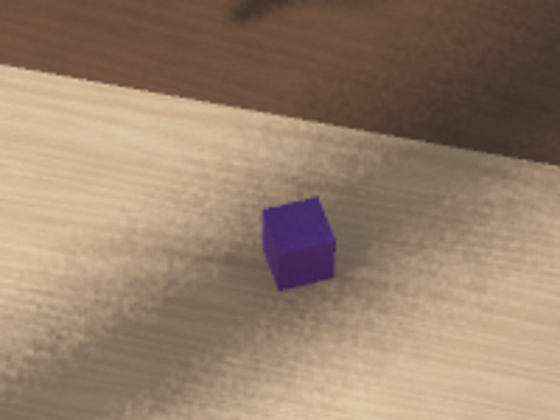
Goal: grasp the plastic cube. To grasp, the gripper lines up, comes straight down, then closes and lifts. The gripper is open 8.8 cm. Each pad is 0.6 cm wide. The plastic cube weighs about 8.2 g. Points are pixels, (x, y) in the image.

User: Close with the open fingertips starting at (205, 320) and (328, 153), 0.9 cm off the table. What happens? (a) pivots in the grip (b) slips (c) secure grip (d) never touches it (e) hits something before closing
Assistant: b
